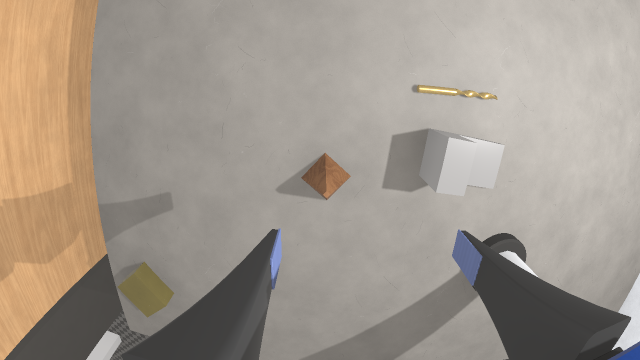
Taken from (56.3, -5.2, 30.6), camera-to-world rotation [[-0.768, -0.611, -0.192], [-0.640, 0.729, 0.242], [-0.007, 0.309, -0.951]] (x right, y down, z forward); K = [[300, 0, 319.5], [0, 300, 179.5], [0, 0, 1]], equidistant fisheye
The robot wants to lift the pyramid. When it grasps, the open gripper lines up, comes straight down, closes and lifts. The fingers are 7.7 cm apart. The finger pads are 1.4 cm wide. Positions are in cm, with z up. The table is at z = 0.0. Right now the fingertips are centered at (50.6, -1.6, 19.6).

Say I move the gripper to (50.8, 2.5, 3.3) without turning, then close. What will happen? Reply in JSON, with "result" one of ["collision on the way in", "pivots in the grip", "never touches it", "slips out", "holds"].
{"result": "holds"}
